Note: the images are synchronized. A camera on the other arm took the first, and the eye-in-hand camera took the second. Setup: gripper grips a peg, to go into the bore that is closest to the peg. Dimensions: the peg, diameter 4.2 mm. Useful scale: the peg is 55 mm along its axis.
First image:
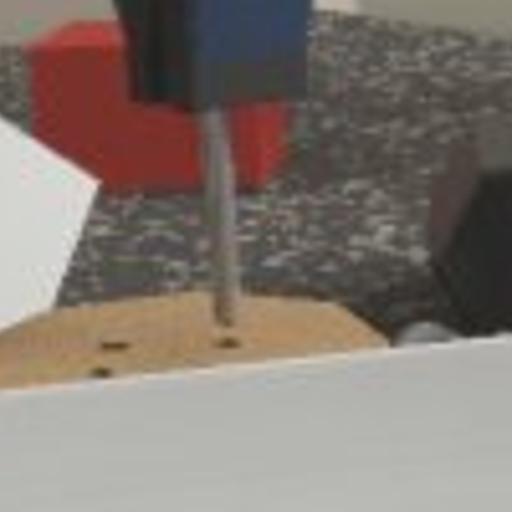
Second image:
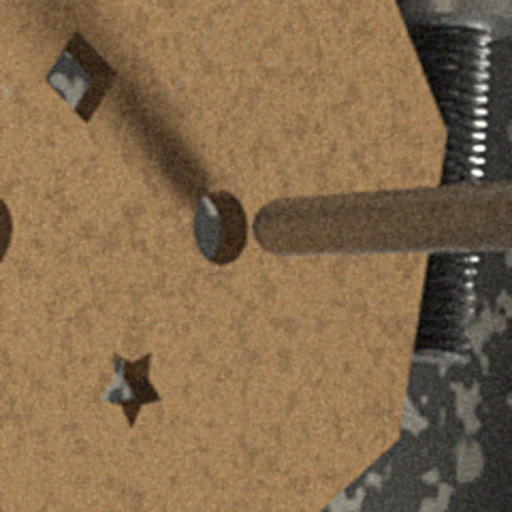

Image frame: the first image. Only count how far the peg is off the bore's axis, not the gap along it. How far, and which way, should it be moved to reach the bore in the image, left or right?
0.8 mm left
